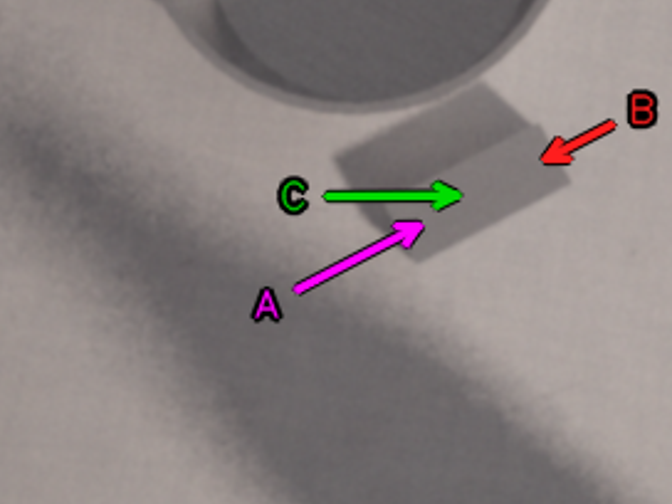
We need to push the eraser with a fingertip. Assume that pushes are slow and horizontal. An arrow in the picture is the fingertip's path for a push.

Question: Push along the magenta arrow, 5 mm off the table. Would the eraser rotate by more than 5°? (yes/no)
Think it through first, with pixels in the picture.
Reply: The push goes from (297, 289) to (418, 226).
In the picture, it goes mostly right.
The center of mass is at (478, 195).
The push's line passes through the center of mass.
Pushing right, through the center of mass, slides it with almost no turn.
Answer: no
